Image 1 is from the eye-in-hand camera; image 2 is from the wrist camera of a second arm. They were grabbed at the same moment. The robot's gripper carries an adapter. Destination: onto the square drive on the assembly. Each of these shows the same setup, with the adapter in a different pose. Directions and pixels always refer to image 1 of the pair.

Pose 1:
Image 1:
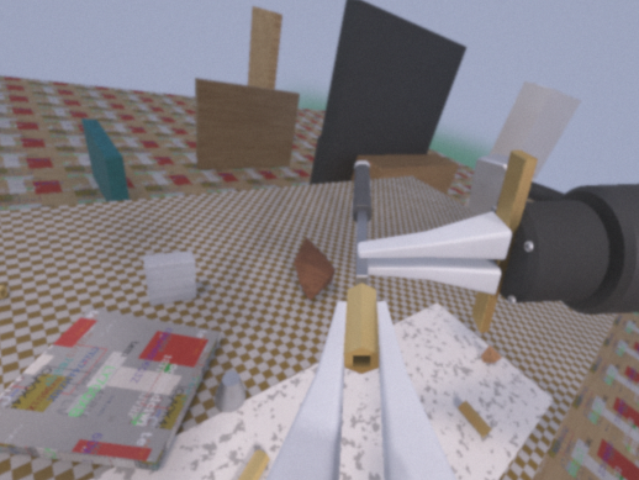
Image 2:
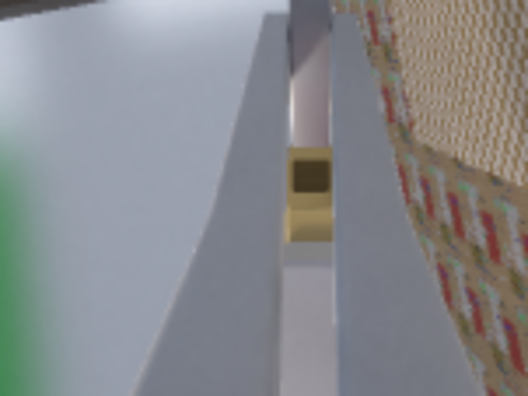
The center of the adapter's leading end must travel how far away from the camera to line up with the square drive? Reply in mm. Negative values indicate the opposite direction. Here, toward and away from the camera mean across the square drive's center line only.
0.0

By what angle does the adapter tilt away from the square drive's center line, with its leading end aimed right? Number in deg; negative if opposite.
0

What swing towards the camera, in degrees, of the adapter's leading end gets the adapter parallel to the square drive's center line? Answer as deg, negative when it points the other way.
0

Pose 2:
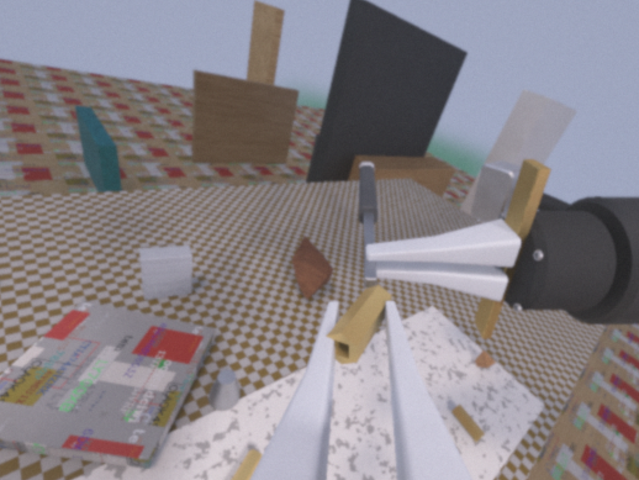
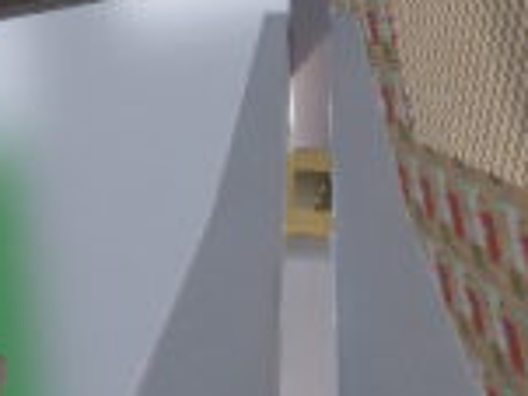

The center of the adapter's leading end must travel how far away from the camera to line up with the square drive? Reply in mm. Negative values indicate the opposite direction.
-0.6

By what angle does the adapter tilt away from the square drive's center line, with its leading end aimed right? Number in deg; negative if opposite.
+23

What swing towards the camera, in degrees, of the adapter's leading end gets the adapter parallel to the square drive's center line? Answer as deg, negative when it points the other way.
+9

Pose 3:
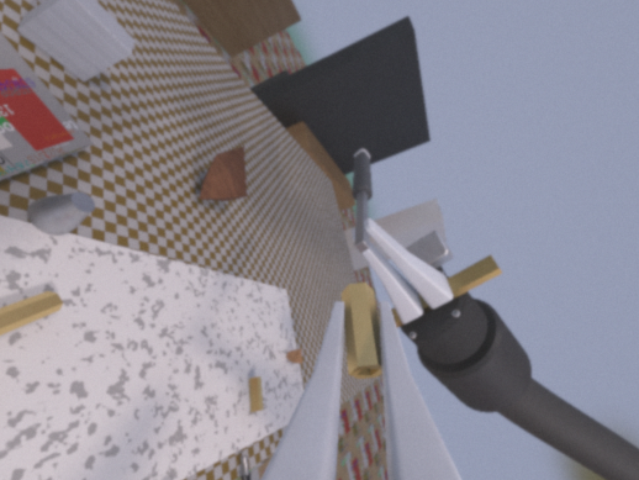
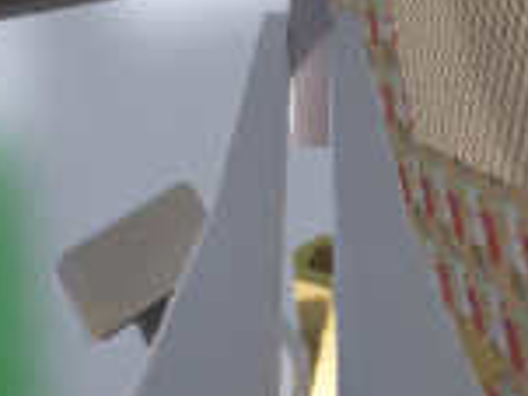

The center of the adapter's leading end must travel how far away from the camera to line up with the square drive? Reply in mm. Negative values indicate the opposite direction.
-1.8

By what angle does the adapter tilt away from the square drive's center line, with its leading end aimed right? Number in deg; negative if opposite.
-7

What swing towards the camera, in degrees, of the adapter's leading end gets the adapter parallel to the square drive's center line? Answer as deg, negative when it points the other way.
-17
